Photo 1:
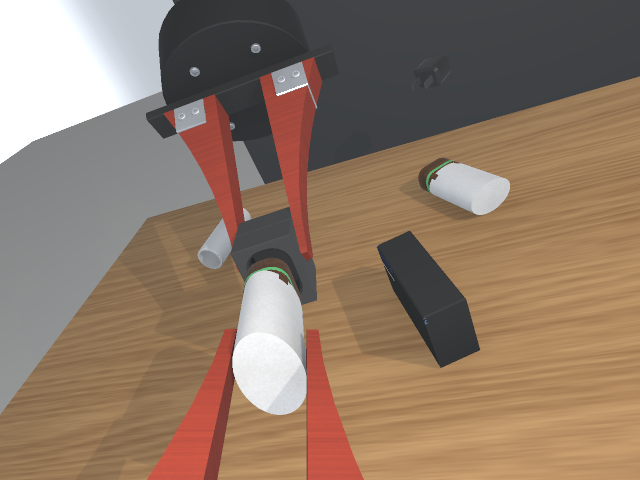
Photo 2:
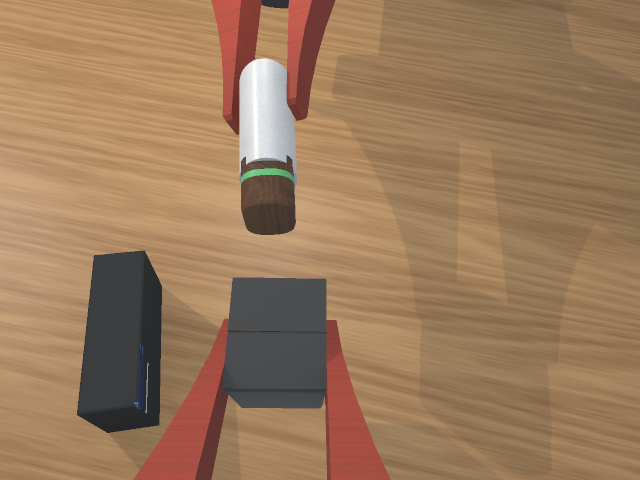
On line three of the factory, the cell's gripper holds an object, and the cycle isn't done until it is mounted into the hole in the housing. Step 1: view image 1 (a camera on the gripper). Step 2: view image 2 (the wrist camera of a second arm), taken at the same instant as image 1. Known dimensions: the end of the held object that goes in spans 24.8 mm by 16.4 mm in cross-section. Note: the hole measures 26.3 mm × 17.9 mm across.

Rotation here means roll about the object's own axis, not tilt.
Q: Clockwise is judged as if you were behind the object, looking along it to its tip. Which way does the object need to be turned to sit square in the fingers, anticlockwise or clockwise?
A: Clockwise

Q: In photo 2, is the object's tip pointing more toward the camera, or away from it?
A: Toward

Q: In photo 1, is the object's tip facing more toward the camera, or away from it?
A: Away
